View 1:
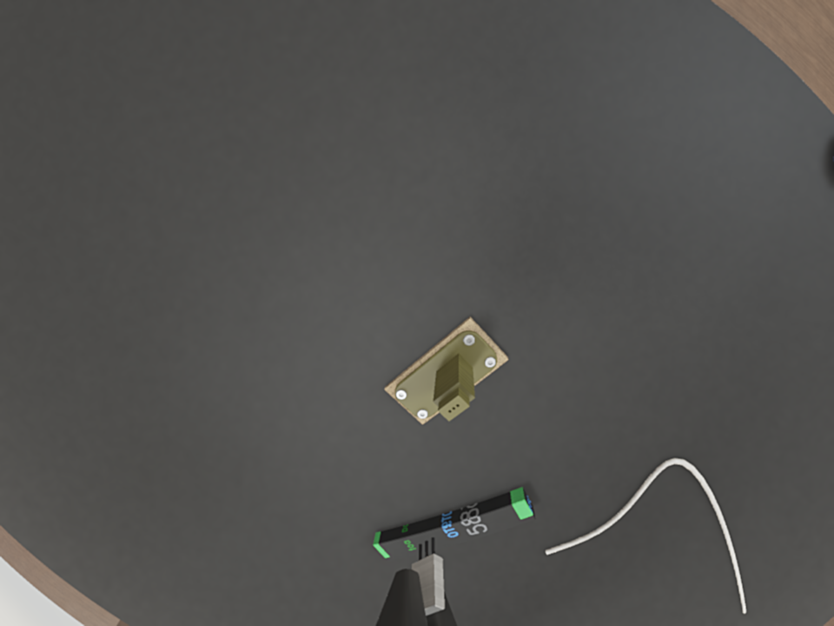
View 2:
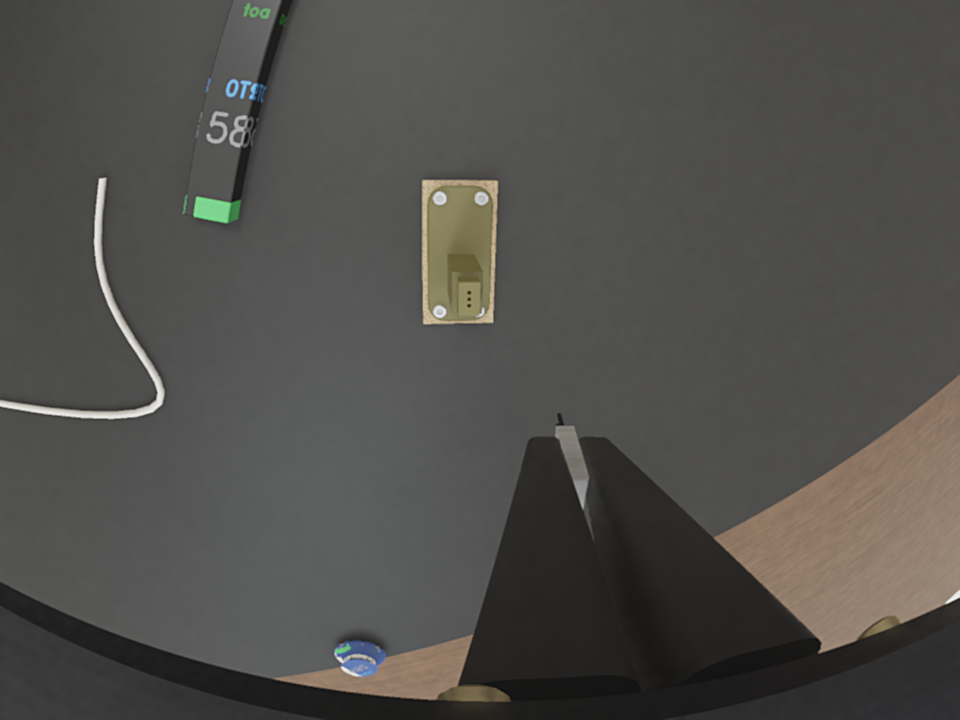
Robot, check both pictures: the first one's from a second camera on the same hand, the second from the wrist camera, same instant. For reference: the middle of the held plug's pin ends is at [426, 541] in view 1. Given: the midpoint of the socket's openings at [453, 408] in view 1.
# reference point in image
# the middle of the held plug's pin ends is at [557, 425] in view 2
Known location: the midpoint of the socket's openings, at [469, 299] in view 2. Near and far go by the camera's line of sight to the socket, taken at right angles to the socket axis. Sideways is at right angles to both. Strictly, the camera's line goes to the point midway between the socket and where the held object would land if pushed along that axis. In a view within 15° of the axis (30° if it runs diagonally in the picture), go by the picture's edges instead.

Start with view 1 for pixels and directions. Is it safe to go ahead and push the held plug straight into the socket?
No. Tilt the held plug's back end 5° left and 5° closer to the camera, pivoting on its leading end. Shift the held plug 7.0 mm right and 7.8 mm farther from the camera. Then push it straight in.
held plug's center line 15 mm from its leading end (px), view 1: [427, 584]
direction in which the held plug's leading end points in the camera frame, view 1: [0.00, -0.42, 0.91]
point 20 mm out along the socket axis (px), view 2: [474, 317]
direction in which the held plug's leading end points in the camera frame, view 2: [0.00, -0.41, 0.91]
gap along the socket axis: 88.0 mm
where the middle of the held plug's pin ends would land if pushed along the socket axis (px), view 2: [496, 300]
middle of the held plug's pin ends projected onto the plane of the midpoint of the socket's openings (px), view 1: [439, 394]
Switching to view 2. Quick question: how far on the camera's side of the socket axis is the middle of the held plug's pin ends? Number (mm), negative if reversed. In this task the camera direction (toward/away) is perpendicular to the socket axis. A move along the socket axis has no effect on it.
-4.4
